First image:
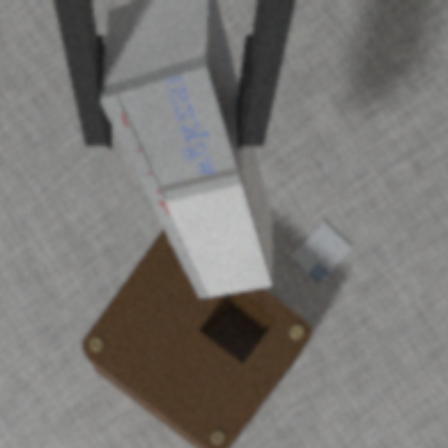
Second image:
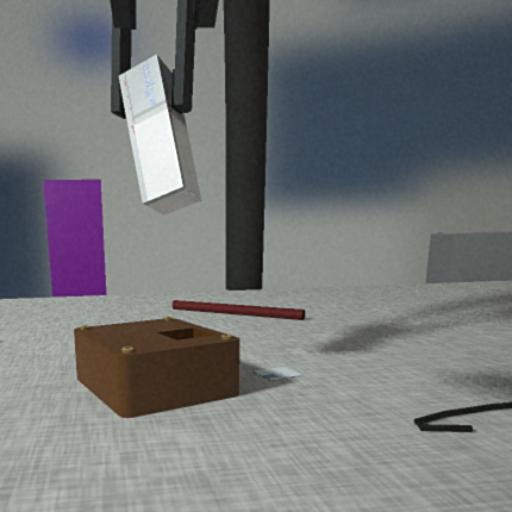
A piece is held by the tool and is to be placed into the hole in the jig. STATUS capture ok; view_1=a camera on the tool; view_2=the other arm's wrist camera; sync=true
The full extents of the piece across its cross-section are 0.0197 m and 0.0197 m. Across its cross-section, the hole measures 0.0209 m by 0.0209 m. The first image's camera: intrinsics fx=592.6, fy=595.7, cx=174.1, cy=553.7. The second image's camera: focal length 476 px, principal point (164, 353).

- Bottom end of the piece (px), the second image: (172, 202)
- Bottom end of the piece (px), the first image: (235, 259)
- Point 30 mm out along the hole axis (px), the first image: (244, 292)
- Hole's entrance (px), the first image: (237, 324)

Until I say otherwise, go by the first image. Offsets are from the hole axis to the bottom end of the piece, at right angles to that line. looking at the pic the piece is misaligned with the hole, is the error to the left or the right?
to the left

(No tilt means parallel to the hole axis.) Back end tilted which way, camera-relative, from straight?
Away from the camera.

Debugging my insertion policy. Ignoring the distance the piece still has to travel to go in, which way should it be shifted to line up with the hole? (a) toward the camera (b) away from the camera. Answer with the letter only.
b

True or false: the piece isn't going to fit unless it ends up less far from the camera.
False
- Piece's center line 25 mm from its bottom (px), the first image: (210, 190)
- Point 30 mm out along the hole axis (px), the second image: (184, 269)
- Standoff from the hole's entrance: 59 mm
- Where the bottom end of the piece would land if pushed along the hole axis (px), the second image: (174, 333)
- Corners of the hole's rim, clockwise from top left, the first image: (232, 283), (277, 318), (243, 364), (198, 330)
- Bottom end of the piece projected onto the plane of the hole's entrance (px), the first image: (225, 331)
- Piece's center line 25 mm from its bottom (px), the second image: (162, 149)
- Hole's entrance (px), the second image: (185, 333)
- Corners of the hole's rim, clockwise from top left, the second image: (156, 332), (193, 327), (216, 335), (176, 340)

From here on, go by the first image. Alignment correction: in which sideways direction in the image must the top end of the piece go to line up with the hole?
Right

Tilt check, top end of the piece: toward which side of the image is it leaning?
Left
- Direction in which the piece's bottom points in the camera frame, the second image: [0.18, 0.98, -0.11]
